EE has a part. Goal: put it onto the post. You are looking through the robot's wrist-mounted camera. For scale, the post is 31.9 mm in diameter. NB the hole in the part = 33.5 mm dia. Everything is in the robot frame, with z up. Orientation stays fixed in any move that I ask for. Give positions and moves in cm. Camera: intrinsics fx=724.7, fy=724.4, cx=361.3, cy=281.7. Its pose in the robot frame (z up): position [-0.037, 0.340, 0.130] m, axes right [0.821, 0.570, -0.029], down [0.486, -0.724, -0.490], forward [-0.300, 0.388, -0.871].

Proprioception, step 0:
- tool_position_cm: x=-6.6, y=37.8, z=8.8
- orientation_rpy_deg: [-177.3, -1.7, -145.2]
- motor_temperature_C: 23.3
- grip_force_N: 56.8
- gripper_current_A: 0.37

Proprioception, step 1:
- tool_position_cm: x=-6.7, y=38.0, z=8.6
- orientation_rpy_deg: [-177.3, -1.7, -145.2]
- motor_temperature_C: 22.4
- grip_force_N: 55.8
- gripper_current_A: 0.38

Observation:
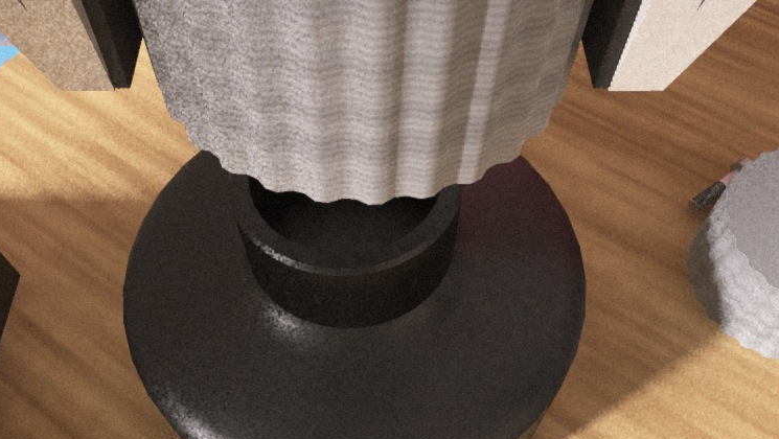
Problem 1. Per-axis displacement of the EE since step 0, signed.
x=-0.1, y=0.2, z=-0.2

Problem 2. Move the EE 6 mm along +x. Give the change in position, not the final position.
x=0.6, y=0.0, z=0.0

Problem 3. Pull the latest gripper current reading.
0.38 A
